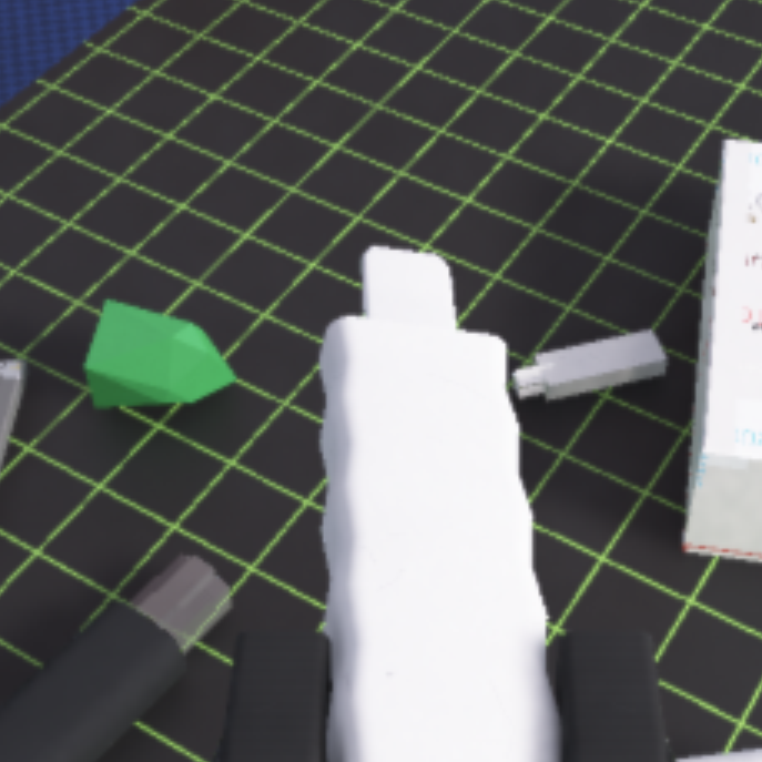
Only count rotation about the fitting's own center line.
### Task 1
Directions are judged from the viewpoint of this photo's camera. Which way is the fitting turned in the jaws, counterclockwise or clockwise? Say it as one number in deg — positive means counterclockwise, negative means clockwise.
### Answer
-13.4
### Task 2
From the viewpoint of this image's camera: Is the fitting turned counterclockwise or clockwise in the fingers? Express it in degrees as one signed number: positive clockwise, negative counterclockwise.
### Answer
13.4
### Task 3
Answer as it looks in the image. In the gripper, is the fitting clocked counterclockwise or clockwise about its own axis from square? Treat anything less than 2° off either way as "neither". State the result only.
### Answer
Clockwise
